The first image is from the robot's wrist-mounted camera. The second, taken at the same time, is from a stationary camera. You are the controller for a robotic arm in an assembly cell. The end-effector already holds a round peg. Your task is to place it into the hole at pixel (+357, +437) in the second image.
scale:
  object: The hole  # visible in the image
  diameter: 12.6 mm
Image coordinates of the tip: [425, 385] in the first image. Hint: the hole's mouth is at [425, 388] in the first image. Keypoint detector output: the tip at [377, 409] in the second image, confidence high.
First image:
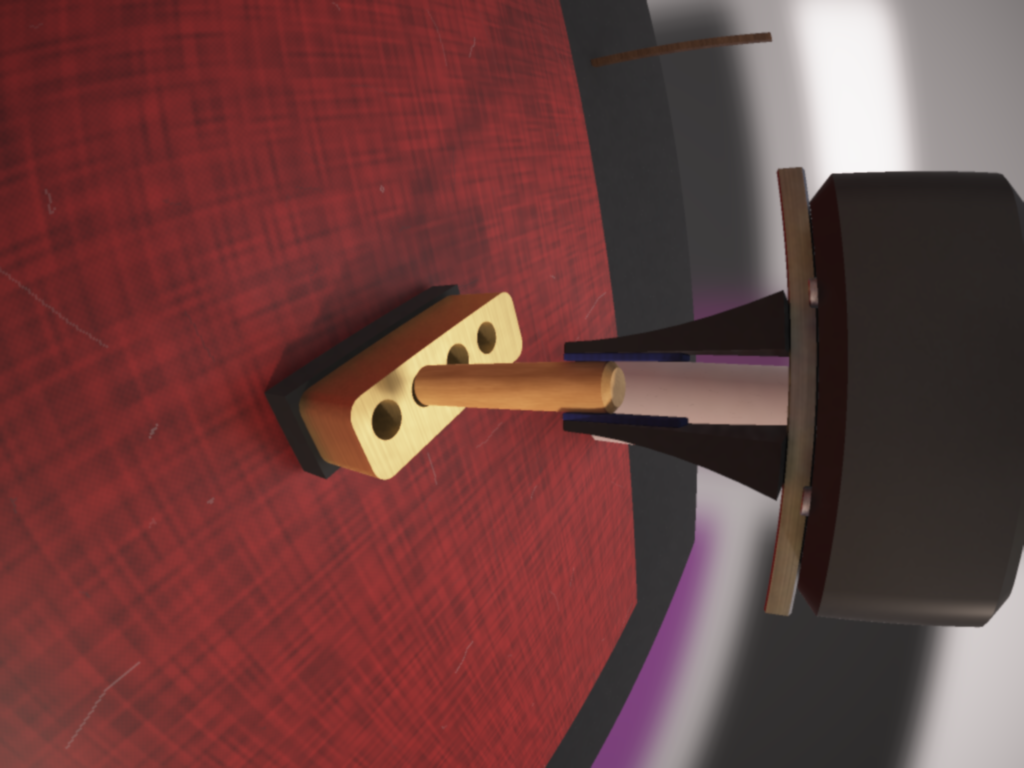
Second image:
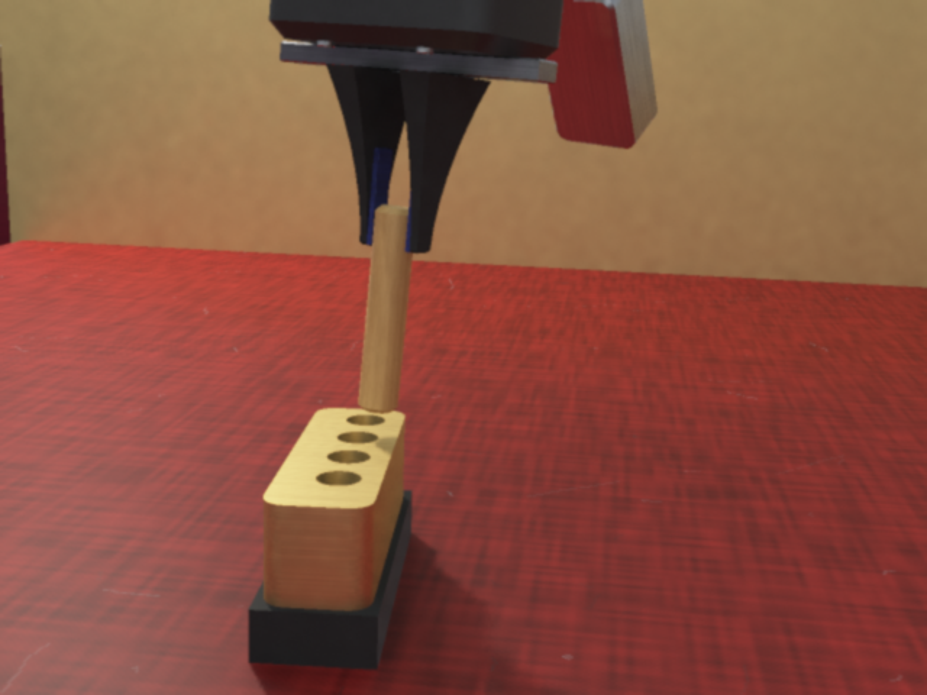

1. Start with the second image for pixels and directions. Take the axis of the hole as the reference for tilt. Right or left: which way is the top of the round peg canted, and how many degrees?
Right, 4 degrees
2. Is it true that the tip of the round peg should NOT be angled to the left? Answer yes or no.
yes
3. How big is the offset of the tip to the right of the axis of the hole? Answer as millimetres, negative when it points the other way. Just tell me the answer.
+5.9
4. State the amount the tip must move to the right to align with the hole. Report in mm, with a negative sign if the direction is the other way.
-5.9
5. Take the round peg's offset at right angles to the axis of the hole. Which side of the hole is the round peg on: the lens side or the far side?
the far side
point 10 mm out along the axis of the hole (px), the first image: [448, 390]
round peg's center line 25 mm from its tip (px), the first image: [490, 385]
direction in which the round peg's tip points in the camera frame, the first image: [-0.81, -0.01, 0.58]
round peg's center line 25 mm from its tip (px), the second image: [385, 329]
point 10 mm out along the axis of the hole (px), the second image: [358, 405]
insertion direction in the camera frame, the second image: [-0.03, 0.97, 0.22]
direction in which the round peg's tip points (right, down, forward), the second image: [-0.10, 0.97, 0.22]
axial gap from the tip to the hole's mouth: 7.4 mm
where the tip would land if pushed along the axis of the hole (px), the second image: [377, 432]
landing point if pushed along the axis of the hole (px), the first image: [408, 383]
